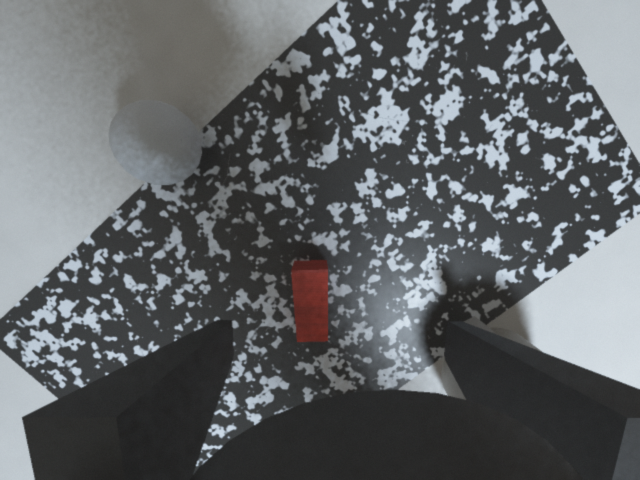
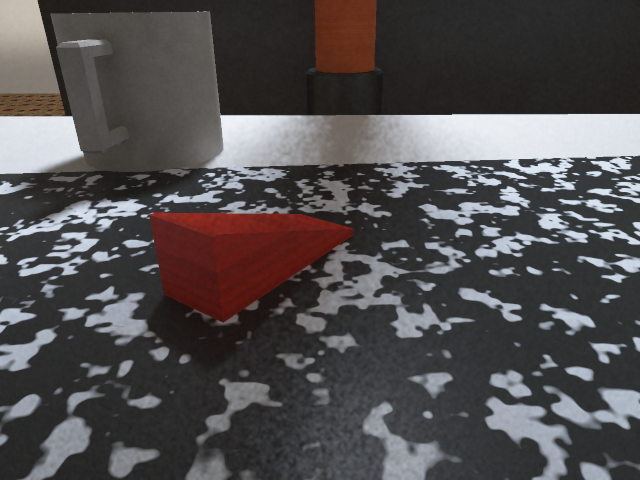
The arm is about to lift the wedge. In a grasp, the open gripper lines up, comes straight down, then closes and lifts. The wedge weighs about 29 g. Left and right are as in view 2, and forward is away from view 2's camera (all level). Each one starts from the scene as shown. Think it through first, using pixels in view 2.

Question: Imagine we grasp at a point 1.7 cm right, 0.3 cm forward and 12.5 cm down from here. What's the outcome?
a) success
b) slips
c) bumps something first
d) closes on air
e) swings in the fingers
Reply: Open fingertips: (135, 244) and (306, 323)
Their height above the table: 0.6 cm
Way in: clear.
The fingers overlap it by 2.3 cm from their tips.
Width at the pads: 2.6 cm
Once gripped, the pads press on it head-on.
Weight: about 29 g
Center of mass: (248, 248), 1.8 cm horizontally from the middle of where it's gripped
The pads can hold that.
Answer: a

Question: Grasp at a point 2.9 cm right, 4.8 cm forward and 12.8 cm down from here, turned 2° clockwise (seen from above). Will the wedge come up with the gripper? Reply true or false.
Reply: Open fingertips: (198, 205) and (340, 256)
Their height above the table: 0.3 cm
Way in: clear.
The fingers overlap it by 1.1 cm from their tips.
Width at the pads: 3.4 cm
Once gripped, the pads press on it head-on.
Weight: about 29 g
Center of mass: (248, 248), 2.5 cm horizontally from the middle of where it's gripped
The pads can hold that.
Answer: true

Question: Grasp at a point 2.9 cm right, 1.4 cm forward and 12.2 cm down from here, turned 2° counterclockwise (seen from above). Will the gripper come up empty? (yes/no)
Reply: Open fingertips: (171, 224) and (351, 287)
Their height above the table: 0.9 cm
Way in: clear.
The fingers overlap it by 1.4 cm from their tips.
Width at the pads: 2.6 cm
Once gripped, the pads press on it head-on.
Weight: about 29 g
Center of mass: (248, 248), 0.1 cm horizontally from the middle of where it's gripped
The pads can hold that.
Answer: no

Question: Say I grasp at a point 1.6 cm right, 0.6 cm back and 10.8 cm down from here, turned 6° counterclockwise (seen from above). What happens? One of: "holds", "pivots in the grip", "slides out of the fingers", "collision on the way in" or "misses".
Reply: Open fingertips: (103, 214) and (311, 280)
Their height above the table: 2.3 cm
Way in: clear.
The fingers overlap it by 0.5 cm from their tips.
Width at the pads: 2.7 cm
Once gripped, the pads press on it head-on.
Weight: about 29 g
Center of mass: (248, 248), 2.4 cm horizontally from the middle of where it's gripped
The pads can hold that.
Answer: holds

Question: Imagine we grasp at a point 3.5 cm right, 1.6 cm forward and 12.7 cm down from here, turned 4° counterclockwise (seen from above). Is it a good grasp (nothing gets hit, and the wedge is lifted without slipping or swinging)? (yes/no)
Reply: Open fingertips: (187, 235) and (372, 297)
Their height above the table: 0.4 cm
Way in: clear.
The fingers overlap it by 1.7 cm from their tips.
Width at the pads: 2.6 cm
Once gripped, the pads press on it head-on.
Weight: about 29 g
Center of mass: (248, 248), 0.3 cm horizontally from the middle of where it's gripped
The pads can hold that.
Answer: yes

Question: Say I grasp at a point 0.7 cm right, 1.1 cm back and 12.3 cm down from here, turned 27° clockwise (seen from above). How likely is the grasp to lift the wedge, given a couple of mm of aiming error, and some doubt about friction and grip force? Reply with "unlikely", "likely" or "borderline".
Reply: Open fingertips: (144, 240) and (191, 383)
Their height above the table: 0.8 cm
Way in: clear.
The fingers overlap it by 2.0 cm from their tips.
They meet a corner or a slope.
That's too steep for friction to hold.
Answer: unlikely
